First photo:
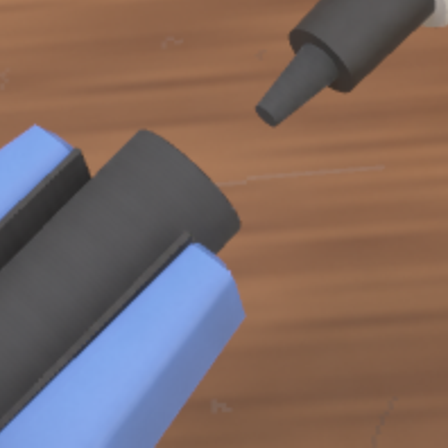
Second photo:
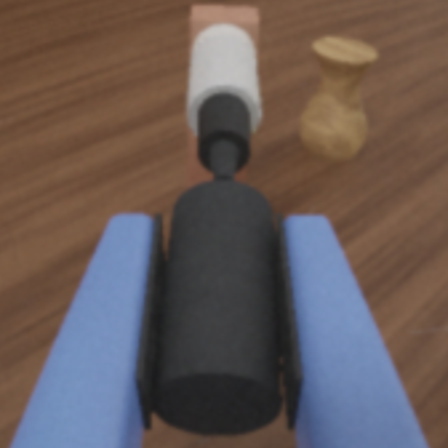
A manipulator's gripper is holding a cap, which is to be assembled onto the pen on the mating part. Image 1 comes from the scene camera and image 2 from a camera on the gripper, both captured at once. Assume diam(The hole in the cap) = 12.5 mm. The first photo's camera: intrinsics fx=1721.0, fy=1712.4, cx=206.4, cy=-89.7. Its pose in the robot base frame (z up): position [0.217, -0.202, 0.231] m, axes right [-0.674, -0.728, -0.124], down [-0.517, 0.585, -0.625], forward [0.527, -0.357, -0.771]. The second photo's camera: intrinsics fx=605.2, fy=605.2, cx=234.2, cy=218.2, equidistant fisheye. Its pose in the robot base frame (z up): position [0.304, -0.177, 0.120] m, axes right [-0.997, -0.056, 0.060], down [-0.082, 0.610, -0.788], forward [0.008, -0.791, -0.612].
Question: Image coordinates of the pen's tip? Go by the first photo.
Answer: (265, 116)

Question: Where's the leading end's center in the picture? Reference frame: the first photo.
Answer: (190, 178)

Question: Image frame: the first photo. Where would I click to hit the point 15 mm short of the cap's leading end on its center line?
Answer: (98, 274)

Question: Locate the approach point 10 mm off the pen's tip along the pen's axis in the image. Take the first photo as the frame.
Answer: (208, 174)

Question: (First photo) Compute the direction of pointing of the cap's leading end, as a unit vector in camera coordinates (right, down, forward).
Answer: [0.68, -0.67, 0.31]

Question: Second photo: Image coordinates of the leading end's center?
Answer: (222, 217)

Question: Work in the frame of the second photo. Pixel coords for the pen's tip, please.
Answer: (224, 182)

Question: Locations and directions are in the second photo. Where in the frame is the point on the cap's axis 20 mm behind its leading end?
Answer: (219, 318)

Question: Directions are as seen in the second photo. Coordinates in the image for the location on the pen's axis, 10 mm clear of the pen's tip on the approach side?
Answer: (224, 217)

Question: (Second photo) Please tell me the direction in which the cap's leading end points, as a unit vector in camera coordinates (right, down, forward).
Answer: [0.01, -0.68, 0.73]

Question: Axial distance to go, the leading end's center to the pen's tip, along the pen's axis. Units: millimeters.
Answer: 12 mm

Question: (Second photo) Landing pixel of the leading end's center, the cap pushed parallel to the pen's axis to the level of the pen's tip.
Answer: (222, 174)

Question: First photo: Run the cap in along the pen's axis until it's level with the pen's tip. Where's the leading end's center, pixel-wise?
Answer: (262, 106)

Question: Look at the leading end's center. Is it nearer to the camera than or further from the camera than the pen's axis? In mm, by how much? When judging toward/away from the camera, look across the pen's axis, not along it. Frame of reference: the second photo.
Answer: Nearer, 2 mm

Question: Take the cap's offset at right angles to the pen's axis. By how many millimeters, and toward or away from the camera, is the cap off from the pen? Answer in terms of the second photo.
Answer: 2 mm toward the camera.

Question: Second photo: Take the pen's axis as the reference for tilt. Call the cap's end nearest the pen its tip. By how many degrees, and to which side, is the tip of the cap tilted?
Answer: 2° to the right

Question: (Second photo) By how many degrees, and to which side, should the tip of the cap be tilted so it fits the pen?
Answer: 2° to the left

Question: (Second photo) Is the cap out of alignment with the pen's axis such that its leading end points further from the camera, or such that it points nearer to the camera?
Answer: Nearer

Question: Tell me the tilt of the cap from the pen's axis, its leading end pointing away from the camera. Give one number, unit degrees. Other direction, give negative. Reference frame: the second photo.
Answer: -5

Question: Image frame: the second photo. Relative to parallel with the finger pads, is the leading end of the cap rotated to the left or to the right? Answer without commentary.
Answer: Right
